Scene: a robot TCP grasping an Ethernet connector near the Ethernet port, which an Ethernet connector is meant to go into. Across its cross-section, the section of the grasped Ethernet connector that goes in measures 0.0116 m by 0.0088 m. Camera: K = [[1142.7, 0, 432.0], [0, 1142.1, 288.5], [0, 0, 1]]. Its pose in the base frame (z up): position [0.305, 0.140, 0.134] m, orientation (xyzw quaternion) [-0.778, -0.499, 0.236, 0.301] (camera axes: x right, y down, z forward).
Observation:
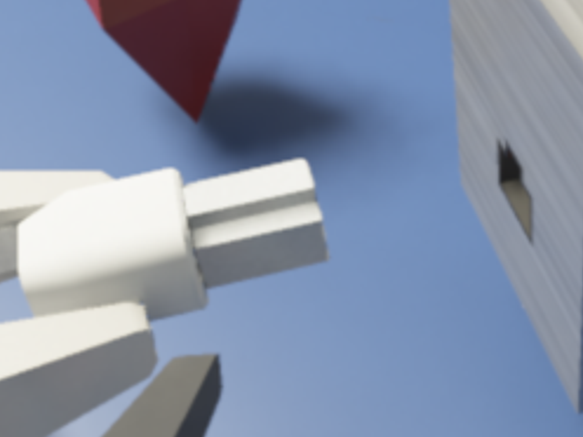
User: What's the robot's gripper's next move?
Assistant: Swing the Ethernet connector's tail end 2° to the near side, pivoting on its tip. Shift the Ethernet connector 3.7 mm toward the bottom of the picture and 7.6 mm to the far side. Then push it straight in.
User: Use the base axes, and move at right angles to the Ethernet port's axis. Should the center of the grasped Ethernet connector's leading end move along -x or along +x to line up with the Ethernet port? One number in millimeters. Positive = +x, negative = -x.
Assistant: -3.2
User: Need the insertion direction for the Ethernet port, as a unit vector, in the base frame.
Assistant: [0.11, 0.99, 0.00]
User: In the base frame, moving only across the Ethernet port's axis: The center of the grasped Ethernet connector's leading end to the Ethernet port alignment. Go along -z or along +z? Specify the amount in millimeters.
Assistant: -z, 7.8 mm
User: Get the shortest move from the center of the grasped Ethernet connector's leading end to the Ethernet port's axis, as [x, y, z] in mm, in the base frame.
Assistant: [-3.2, 0.4, -7.8]
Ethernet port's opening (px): (514, 190)
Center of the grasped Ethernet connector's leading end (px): (317, 209)
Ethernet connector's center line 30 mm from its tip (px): (66, 266)
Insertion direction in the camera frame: [0.96, -0.25, 0.16]
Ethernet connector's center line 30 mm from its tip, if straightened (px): (65, 270)
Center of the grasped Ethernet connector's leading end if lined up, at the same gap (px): (320, 239)
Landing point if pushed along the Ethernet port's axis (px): (522, 158)
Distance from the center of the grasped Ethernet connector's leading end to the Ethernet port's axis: 8.4 mm
